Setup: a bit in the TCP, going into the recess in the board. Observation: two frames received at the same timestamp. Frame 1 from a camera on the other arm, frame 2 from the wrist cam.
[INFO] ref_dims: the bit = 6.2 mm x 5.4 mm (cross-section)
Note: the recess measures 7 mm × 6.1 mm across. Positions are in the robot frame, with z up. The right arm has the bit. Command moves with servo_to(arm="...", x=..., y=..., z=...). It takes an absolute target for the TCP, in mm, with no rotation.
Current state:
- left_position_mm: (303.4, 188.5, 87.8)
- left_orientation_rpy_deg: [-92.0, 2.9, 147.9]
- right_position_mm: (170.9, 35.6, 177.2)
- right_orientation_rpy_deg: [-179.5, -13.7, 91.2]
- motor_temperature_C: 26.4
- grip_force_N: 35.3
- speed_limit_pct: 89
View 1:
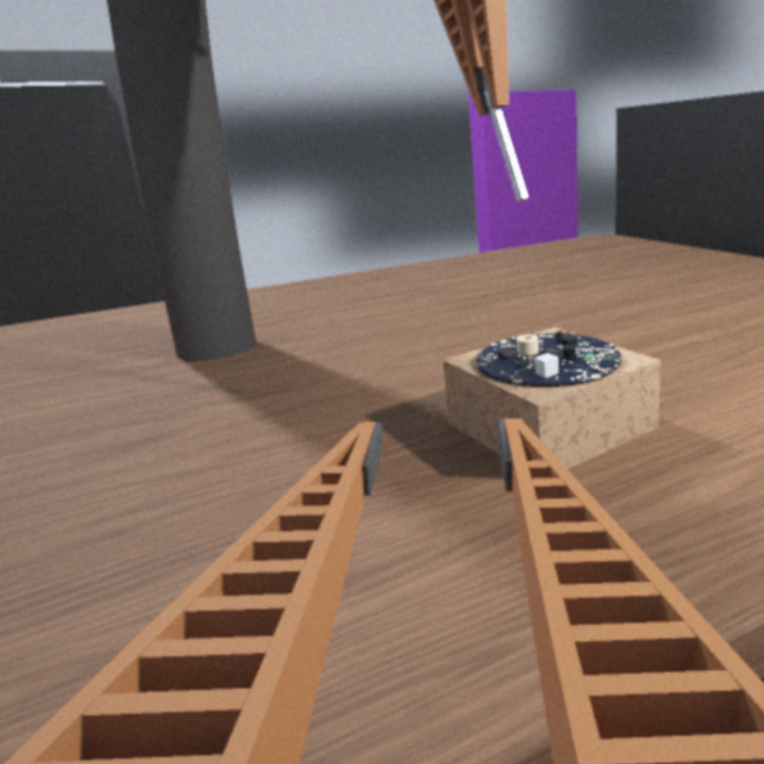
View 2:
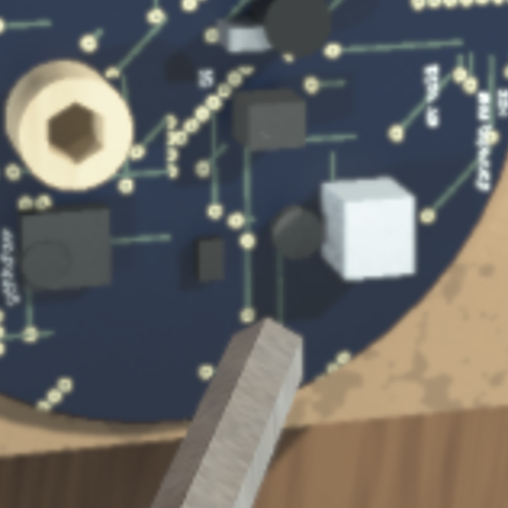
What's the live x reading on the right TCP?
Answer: 170.9 mm
